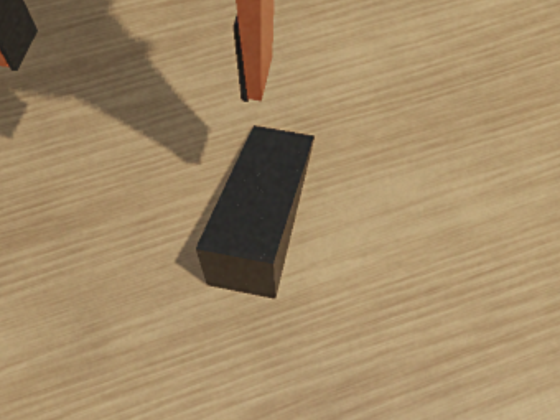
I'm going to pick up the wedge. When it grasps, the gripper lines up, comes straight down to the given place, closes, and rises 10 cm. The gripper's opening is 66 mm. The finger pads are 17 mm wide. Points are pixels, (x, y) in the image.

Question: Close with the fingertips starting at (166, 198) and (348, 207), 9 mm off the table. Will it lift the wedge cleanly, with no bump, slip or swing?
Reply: Yes
